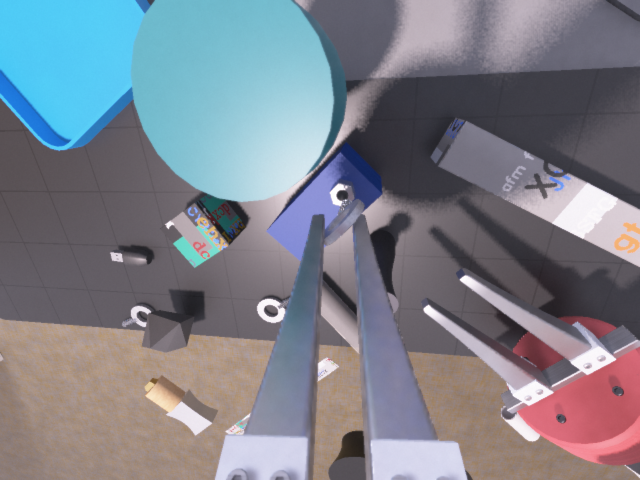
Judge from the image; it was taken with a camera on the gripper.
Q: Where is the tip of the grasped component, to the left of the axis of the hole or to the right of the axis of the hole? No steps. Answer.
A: right
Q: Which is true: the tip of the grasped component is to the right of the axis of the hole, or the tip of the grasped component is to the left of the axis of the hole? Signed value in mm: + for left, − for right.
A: -3.8
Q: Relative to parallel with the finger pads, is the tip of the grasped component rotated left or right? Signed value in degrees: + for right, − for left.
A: 6
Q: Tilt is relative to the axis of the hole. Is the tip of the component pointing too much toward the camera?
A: No
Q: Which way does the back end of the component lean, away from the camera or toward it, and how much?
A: Toward the camera, 2 degrees.
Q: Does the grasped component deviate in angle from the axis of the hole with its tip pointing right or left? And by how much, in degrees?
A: 1° right
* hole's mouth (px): [342, 195]
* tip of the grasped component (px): [347, 204]
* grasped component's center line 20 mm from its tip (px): [343, 216]
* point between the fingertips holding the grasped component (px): [338, 219]
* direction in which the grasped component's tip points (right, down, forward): [0.16, -0.39, 0.91]
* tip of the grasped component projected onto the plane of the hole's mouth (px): [349, 196]
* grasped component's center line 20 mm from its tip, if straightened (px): [343, 218]
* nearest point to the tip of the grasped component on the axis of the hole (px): [339, 203]
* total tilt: 2°
